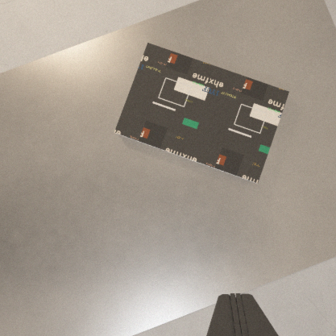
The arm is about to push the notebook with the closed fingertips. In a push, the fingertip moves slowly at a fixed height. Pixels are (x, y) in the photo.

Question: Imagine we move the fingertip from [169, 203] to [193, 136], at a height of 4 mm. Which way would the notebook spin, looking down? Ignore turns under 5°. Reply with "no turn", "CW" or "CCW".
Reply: no turn
